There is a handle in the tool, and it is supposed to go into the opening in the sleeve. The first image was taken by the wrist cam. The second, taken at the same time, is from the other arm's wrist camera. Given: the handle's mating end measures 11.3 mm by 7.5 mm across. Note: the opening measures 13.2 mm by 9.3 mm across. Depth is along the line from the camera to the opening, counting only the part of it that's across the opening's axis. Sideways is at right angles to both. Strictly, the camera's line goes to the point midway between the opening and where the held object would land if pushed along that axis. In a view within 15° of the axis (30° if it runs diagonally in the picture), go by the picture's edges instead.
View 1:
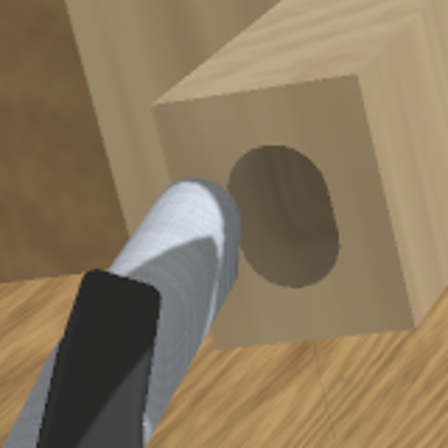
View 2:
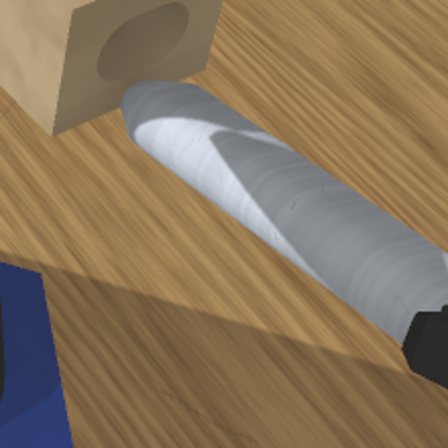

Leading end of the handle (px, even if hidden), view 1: (205, 226)
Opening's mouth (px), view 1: (283, 217)
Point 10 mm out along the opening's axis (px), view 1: (244, 257)
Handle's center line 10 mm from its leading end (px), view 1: (182, 264)
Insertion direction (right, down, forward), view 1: [0.31, -0.42, 0.85]
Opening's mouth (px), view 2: (143, 41)
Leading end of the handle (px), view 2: (143, 97)
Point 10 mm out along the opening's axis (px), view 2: (202, 94)
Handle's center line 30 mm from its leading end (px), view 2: (343, 240)
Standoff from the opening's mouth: 2.5 mm
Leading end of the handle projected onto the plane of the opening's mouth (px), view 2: (129, 84)
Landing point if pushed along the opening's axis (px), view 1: (215, 216)
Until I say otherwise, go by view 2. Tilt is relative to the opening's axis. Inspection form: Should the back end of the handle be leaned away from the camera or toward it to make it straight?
The back end should be leaned 8° away from the camera.
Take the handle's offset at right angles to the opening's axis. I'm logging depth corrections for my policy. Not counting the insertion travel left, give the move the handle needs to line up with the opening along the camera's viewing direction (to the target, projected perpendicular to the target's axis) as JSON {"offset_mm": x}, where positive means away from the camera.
{"offset_mm": -4.3}
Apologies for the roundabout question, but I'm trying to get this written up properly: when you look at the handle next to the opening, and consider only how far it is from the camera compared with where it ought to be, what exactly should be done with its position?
Move it closer to the camera
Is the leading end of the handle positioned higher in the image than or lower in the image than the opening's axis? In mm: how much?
Lower, 4.7 mm
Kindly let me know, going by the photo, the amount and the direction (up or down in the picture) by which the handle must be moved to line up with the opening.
Up, 4.7 mm
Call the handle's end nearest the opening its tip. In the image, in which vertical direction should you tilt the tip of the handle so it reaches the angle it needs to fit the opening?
Up
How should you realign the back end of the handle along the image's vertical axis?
Tilt it down
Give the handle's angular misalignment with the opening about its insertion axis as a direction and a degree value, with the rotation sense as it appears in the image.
clockwise 17 deg
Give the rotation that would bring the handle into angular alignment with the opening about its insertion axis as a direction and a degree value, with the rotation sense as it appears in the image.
anticlockwise 17 deg
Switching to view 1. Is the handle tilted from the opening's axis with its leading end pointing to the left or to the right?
Left
